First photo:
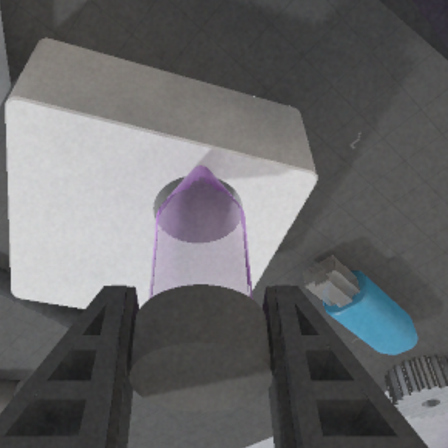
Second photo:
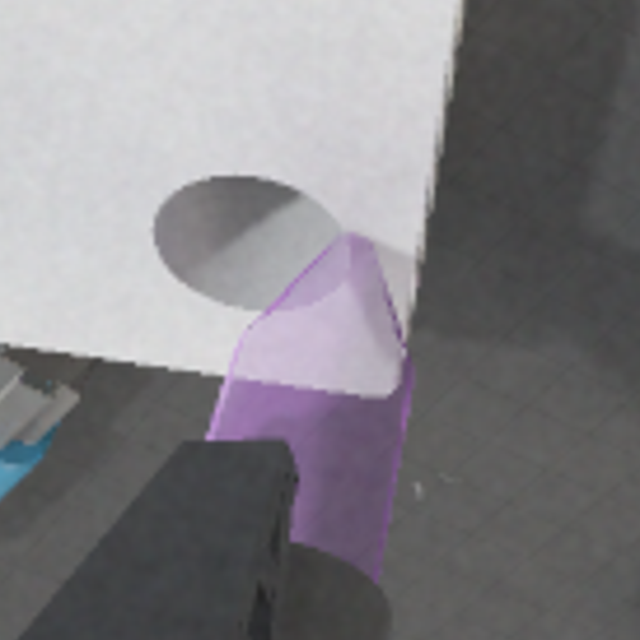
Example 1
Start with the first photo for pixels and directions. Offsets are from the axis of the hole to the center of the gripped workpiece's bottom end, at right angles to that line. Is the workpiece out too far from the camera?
No

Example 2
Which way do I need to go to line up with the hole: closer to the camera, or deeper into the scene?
Deeper into the scene.
